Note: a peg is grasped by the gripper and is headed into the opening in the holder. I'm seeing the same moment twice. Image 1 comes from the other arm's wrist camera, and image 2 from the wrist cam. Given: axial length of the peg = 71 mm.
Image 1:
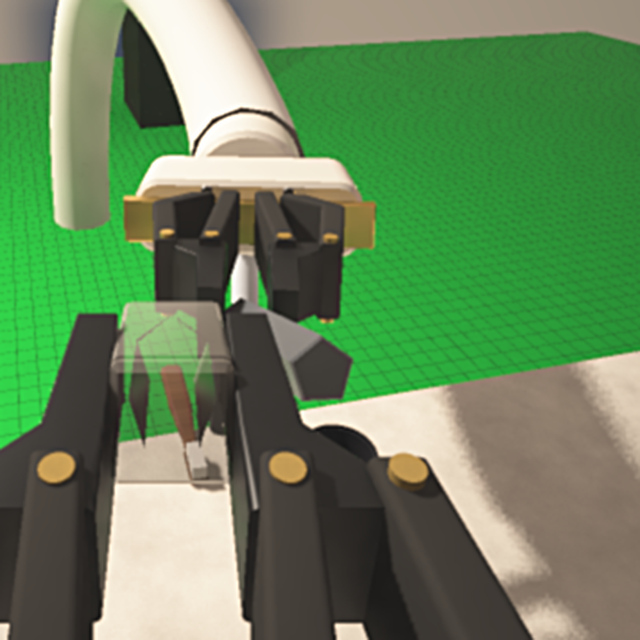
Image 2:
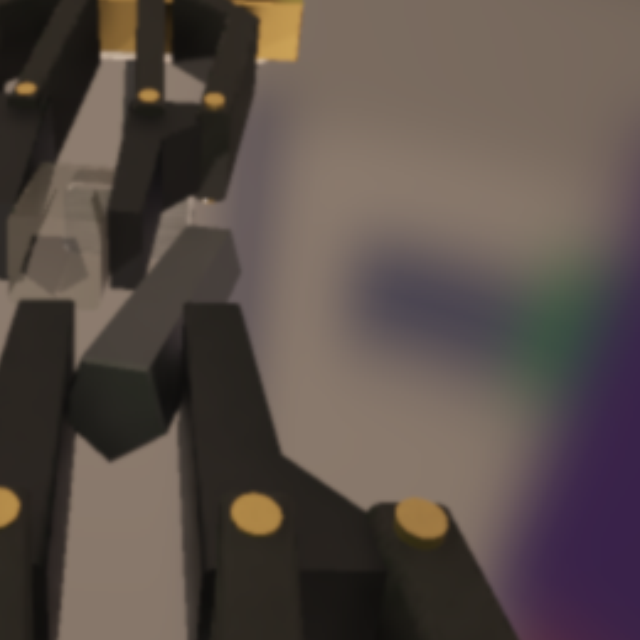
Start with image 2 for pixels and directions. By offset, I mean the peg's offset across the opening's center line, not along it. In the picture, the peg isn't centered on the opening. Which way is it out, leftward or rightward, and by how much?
Rightward, 29 mm
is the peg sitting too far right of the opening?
yes
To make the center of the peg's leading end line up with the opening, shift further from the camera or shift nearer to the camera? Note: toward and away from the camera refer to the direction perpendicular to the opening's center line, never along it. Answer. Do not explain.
further
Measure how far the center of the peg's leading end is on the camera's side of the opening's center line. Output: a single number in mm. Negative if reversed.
+11
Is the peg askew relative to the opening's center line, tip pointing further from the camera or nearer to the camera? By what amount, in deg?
further, 9 degrees
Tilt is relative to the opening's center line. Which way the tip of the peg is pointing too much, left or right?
It points too much to the right.
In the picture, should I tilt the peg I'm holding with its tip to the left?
Yes
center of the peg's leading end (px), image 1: [322, 371]
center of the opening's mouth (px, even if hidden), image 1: [172, 350]
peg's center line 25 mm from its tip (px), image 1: [285, 348]
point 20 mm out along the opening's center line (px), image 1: [172, 318]
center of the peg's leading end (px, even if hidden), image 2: [207, 255]
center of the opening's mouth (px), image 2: [54, 263]
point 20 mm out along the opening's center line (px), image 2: [32, 313]
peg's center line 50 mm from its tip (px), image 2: [150, 346]
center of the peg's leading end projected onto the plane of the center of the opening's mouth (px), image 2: [207, 252]
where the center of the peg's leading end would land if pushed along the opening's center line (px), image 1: [324, 374]
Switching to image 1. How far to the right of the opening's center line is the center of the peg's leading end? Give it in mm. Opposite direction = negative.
+28
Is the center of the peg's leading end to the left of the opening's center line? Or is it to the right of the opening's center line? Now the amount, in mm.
right, 28 mm
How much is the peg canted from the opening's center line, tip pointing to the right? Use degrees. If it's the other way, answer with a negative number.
+10
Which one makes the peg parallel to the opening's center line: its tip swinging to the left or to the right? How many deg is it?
left, 10 degrees
